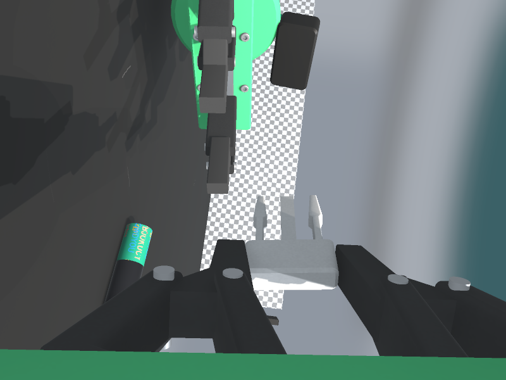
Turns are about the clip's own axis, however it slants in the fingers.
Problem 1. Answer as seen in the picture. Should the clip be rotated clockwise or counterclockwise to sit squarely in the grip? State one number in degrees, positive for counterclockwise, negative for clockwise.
-8.8
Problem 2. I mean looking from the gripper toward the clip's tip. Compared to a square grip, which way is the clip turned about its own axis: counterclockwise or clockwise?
Counterclockwise
